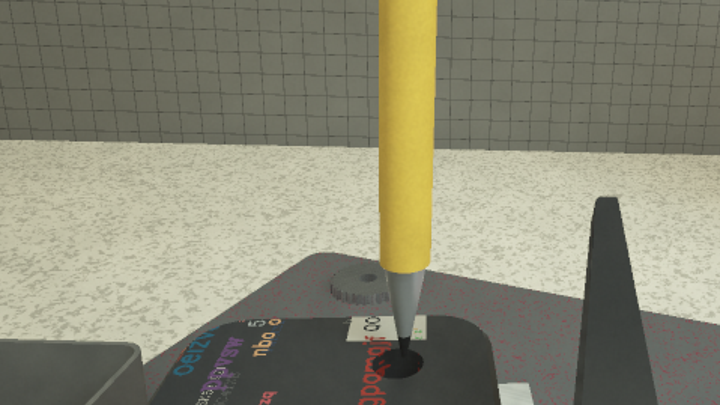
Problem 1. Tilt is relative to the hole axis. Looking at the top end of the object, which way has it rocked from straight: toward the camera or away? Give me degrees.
Toward the camera, 3°
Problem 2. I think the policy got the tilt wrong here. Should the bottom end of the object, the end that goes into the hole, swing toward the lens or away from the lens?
toward
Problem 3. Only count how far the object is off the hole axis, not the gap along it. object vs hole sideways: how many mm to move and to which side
1 mm, left
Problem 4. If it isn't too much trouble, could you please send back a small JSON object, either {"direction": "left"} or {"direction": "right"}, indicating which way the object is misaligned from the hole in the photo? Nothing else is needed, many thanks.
{"direction": "right"}
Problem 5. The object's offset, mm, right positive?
1 mm
